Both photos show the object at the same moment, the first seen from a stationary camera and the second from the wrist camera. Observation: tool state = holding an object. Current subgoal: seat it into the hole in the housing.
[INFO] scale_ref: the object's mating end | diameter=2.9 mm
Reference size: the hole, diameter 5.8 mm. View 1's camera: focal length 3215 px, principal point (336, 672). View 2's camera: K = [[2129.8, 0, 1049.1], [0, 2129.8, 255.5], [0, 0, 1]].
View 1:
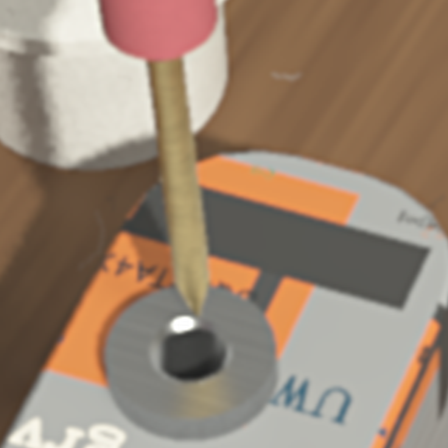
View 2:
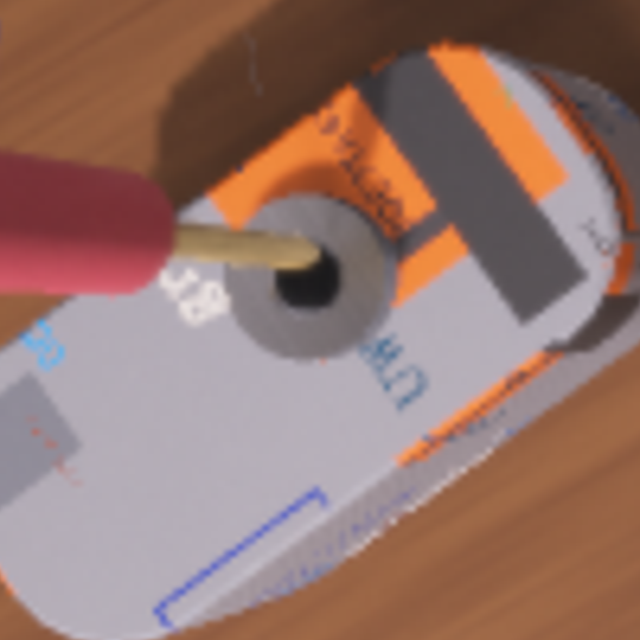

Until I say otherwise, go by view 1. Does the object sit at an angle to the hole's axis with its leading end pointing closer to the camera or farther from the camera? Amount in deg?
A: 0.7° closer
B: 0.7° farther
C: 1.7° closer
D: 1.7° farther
C
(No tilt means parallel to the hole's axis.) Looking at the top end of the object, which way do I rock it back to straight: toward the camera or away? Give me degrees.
Toward the camera, 1.7°
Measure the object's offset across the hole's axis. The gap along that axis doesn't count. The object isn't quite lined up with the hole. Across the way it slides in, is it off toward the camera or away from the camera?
away
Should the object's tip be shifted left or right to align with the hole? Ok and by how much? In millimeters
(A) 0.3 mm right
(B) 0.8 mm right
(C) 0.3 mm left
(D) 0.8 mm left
D
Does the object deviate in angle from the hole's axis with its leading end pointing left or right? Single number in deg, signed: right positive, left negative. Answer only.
1.2
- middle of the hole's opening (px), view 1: (191, 350)
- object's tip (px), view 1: (197, 314)
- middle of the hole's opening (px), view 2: (304, 277)
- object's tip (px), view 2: (318, 254)
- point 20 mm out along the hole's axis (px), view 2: (192, 277)
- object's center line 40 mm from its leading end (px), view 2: (61, 226)
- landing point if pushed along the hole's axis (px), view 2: (326, 254)
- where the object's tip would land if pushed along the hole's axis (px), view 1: (198, 325)
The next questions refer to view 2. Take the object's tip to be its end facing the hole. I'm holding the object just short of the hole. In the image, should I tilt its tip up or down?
Up
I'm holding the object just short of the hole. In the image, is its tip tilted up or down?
Down
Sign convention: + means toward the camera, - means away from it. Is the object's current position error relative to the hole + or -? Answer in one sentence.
The error is +.
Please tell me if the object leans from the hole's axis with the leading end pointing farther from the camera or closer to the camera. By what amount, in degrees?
closer, 0.3°
